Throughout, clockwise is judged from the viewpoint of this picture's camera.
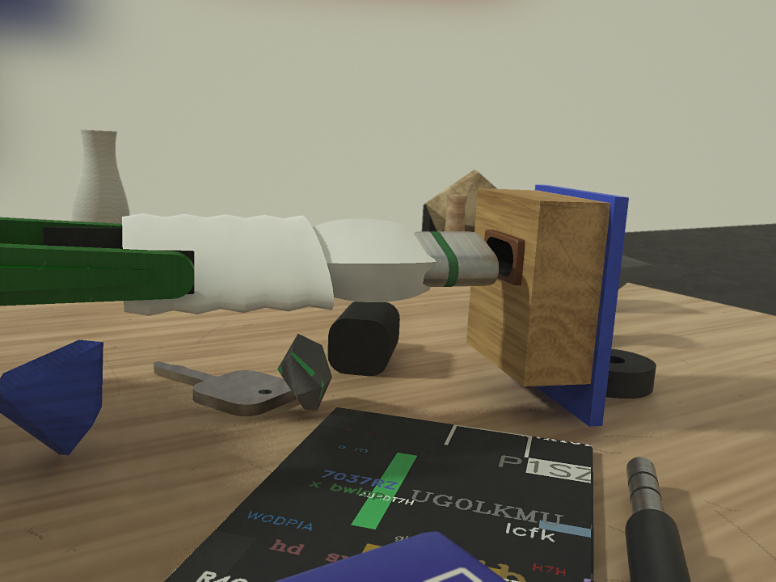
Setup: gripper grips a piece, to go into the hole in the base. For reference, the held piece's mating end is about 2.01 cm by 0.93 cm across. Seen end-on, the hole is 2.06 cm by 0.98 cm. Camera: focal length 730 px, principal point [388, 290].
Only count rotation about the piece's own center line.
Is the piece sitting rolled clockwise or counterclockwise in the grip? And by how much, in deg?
Clockwise, 22°
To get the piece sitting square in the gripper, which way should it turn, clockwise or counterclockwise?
Counterclockwise
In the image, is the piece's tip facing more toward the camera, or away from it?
Away
